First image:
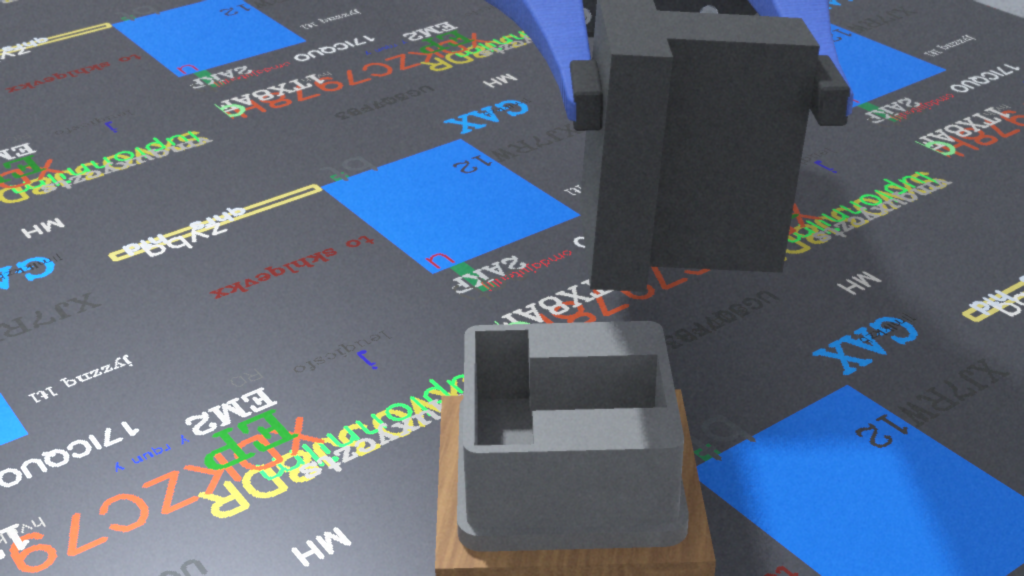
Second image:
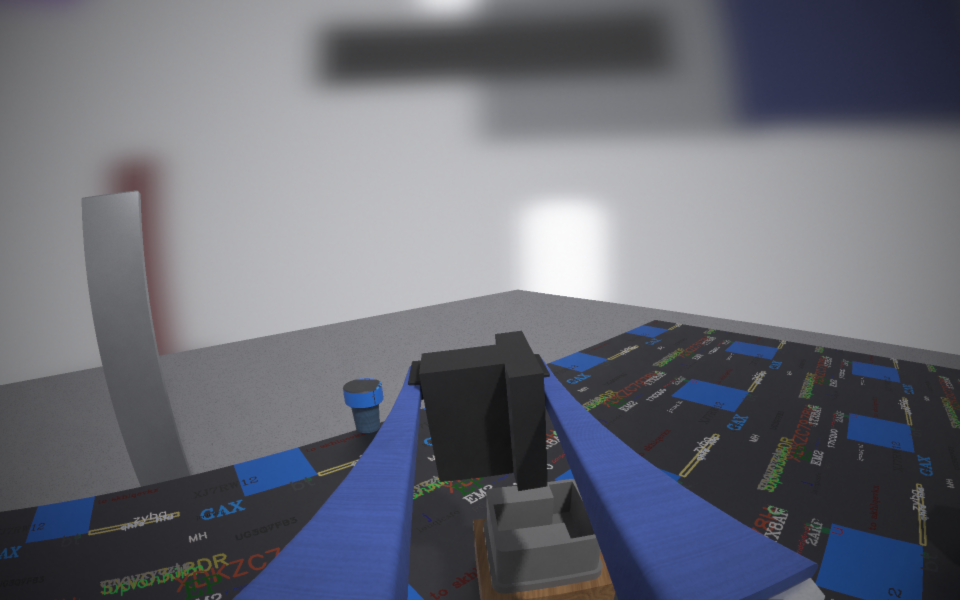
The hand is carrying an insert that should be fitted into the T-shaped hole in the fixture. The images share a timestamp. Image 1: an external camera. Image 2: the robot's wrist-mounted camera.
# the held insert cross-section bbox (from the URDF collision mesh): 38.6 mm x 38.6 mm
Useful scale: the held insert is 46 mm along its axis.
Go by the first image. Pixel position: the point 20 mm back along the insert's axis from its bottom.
(691,156)
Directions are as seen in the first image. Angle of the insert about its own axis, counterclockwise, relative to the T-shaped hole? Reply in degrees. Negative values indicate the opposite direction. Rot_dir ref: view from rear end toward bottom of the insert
-1
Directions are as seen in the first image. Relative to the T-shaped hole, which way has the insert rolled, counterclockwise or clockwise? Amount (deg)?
Clockwise, 1 degree
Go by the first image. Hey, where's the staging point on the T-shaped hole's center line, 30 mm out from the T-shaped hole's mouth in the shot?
(569,263)
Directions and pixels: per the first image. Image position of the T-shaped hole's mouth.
(568,382)
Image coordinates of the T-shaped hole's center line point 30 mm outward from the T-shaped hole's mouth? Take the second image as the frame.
(543,456)
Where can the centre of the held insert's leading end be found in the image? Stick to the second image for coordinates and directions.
(488,462)
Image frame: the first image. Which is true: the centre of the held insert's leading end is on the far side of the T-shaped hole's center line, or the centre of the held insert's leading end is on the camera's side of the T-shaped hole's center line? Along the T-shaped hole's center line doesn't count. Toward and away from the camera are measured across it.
Far side
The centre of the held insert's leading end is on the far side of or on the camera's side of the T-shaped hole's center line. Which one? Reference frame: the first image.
Far side
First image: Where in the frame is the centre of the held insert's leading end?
(679,248)
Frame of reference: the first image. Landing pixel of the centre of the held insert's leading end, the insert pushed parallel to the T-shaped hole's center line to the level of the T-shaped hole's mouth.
(672,372)
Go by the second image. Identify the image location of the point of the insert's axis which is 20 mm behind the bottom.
(483,420)
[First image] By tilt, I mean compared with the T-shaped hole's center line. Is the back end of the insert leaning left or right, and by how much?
Right, 4°
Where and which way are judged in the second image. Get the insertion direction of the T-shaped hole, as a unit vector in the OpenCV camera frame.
[0.04, 0.98, 0.17]
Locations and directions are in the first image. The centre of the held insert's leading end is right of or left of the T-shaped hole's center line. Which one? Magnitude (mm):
Right, 22 mm
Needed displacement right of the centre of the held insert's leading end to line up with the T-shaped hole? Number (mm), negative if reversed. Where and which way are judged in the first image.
-22
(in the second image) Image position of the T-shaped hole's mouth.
(541,512)
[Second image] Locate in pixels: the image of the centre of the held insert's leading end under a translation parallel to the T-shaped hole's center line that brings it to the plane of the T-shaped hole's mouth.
(490,521)
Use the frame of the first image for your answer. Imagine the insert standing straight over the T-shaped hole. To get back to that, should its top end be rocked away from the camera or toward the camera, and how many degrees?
Toward the camera, 6 degrees.
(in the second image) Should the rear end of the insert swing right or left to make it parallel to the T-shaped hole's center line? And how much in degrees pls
Right, 3 degrees
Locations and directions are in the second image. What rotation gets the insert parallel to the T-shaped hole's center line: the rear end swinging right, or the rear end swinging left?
Right
